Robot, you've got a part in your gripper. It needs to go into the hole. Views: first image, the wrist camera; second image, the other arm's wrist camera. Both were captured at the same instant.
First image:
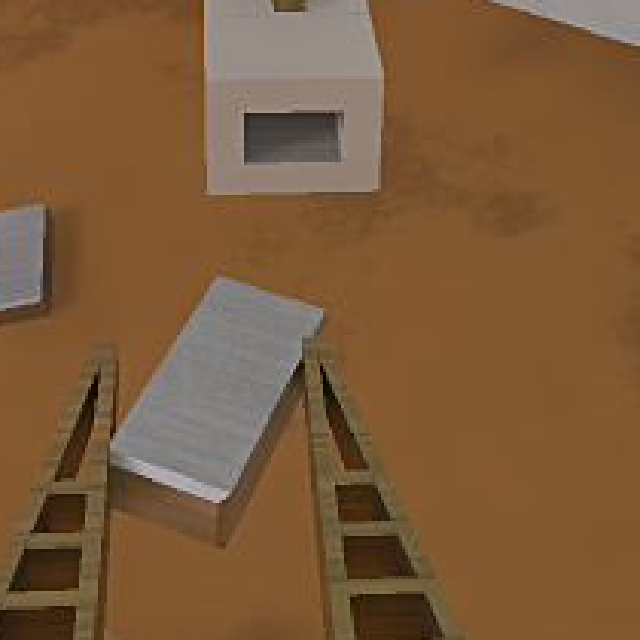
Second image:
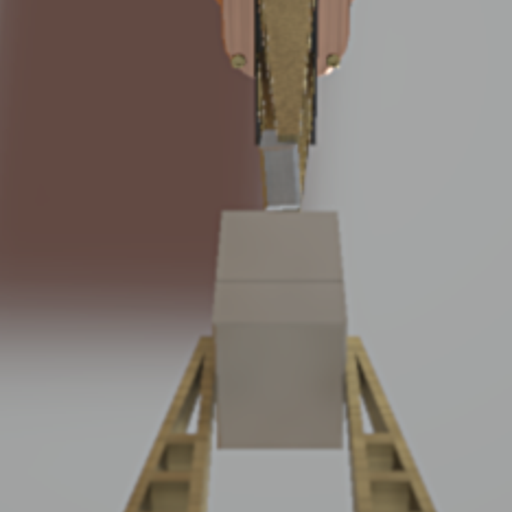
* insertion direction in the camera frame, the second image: [0.00, 0.44, -0.90]
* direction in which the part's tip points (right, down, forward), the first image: [0.35, -0.41, 0.84]
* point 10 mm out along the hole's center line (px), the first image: (298, 175)
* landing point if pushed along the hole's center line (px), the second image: (280, 295)
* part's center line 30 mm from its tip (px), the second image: (281, 158)
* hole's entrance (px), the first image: (294, 137)
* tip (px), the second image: (280, 178)
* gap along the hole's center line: 40 mm
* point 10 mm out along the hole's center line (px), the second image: (280, 238)
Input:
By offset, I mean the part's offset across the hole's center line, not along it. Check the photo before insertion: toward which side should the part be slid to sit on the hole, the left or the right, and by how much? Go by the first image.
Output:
The right, 5 mm
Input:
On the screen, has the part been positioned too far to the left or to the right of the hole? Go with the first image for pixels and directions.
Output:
It has been positioned too far to the left.
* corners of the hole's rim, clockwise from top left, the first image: (244, 113), (344, 110), (342, 160), (244, 163)
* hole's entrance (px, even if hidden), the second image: (280, 271)
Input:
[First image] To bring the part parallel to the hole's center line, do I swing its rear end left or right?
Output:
right
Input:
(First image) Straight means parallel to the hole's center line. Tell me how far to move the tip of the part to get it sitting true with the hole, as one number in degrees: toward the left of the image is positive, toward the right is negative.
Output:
23.3°
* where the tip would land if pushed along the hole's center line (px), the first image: (257, 137)
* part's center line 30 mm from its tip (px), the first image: (173, 485)
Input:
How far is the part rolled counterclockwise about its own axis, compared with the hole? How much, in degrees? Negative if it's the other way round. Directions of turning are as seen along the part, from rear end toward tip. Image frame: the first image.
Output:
-4.2
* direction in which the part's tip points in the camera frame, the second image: [-0.01, 0.05, -1.00]
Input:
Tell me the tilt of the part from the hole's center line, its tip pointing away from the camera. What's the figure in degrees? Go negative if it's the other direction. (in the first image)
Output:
+3.0
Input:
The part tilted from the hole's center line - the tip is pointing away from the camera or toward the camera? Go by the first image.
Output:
away
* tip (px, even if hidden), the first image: (271, 313)
